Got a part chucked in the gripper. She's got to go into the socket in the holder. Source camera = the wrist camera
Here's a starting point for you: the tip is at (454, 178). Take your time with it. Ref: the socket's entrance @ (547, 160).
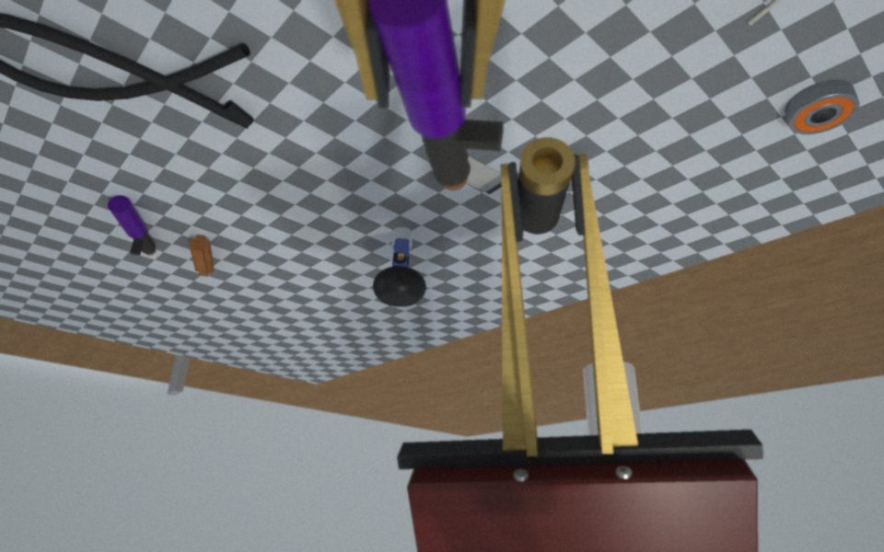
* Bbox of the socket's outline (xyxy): [532, 147, 562, 174]
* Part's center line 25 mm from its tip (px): (442, 132)
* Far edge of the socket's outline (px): (547, 147)
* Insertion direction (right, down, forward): [0.08, 0.31, 0.95]
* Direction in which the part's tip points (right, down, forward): [0.14, 0.31, 0.94]
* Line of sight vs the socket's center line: 30 deg
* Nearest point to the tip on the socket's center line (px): (548, 157)
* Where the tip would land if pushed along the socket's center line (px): (454, 181)
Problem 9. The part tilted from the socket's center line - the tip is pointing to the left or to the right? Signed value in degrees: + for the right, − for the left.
4
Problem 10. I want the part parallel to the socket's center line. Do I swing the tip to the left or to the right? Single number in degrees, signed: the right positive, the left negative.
-4
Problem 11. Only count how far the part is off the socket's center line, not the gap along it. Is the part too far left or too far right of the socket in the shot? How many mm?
Left, 28 mm
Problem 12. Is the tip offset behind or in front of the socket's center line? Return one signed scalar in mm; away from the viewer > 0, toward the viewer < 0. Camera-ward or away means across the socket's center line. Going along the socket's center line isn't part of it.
-8
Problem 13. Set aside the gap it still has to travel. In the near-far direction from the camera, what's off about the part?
It's too near the camera.
